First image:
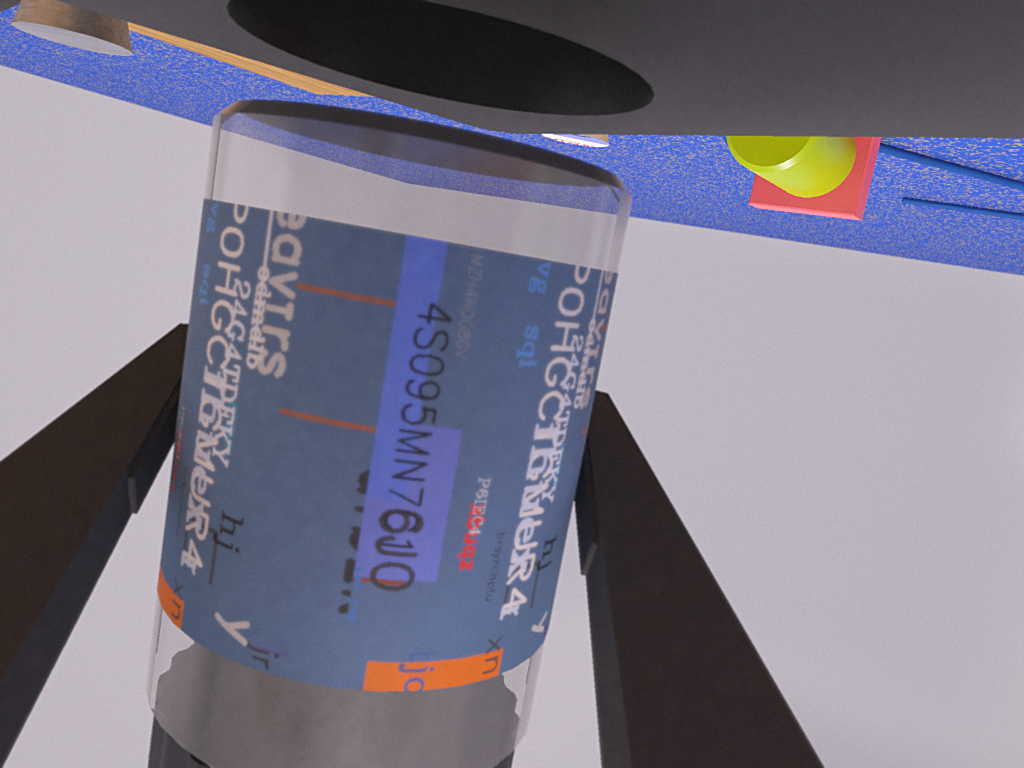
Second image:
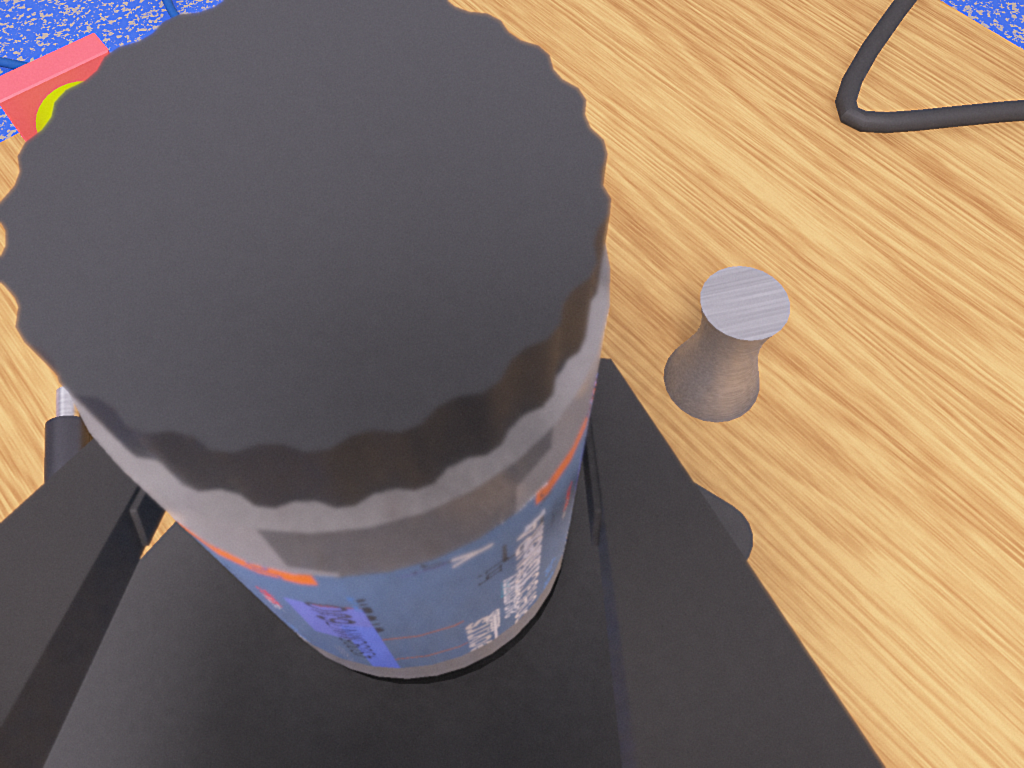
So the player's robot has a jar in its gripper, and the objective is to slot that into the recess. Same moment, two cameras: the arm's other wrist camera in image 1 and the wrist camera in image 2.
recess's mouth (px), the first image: (446, 64)
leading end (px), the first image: (431, 149)
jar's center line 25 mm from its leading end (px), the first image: (403, 328)
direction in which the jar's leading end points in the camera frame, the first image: [0.18, -0.97, -0.15]
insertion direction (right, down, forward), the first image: [0.18, -0.97, -0.15]
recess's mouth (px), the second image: (421, 533)
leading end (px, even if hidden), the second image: (415, 521)
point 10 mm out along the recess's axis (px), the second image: (416, 516)
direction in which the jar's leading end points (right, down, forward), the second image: [0.00, 0.48, 0.88]
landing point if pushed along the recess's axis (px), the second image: (421, 541)
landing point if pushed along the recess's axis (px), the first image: (445, 61)
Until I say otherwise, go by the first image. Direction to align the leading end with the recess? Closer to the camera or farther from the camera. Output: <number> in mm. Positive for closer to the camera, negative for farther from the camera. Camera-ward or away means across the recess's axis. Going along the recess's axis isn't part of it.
-1.6
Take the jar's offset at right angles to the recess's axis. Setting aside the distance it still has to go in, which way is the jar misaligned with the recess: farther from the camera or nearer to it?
Nearer
